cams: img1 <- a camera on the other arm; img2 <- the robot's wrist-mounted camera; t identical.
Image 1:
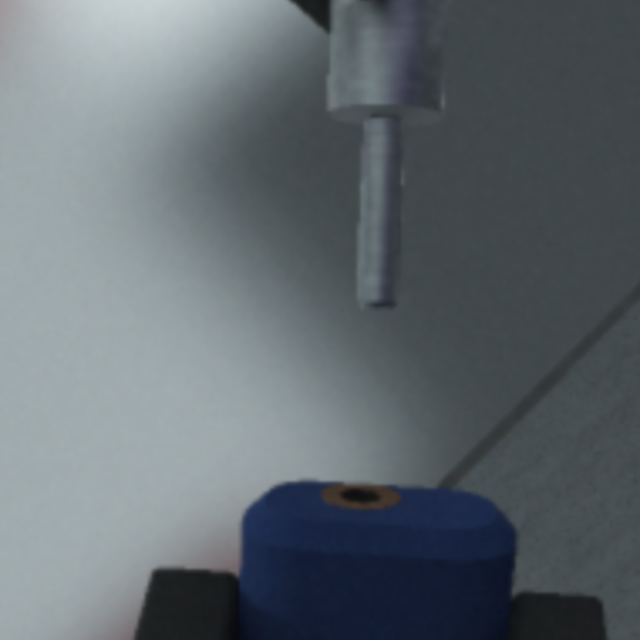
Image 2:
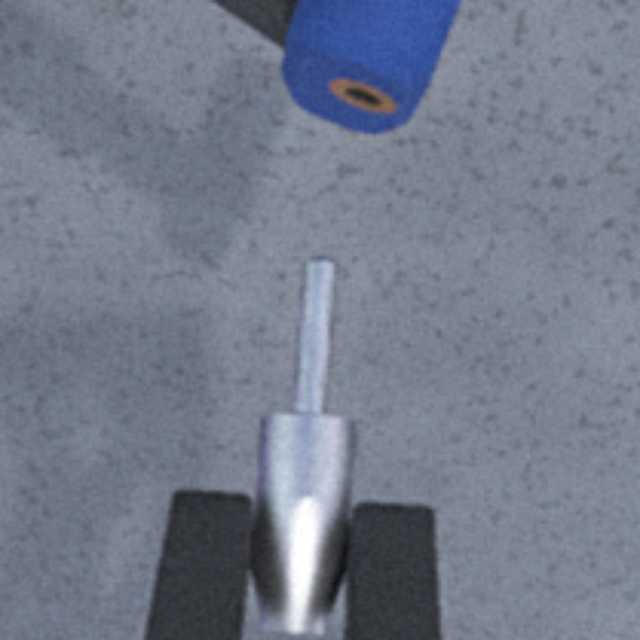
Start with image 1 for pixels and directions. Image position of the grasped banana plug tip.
(376, 309)

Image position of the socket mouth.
(360, 496)

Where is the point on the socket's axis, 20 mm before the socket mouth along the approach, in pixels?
(373, 295)

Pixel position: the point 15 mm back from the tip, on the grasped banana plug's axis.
(383, 148)

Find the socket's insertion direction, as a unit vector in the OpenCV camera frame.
[-0.04, 0.91, 0.40]

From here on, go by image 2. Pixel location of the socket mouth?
(363, 96)

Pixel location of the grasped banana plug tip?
(320, 259)

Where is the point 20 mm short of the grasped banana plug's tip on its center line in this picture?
(307, 438)

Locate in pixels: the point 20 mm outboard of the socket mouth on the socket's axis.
(298, 266)

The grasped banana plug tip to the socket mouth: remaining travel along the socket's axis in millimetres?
18.3 mm

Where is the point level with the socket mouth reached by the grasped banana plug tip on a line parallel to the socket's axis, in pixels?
(380, 104)

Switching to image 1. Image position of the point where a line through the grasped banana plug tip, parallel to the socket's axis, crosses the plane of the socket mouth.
(365, 489)

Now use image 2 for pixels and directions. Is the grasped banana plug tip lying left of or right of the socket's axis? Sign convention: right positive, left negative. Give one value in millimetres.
+2.1

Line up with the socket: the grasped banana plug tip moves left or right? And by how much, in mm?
2.1 mm left

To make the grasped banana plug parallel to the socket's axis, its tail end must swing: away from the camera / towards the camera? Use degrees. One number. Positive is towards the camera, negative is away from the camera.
-1

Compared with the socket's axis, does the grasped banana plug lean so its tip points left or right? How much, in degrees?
17° left

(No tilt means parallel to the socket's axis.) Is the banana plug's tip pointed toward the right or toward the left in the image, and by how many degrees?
Toward the left, 17°
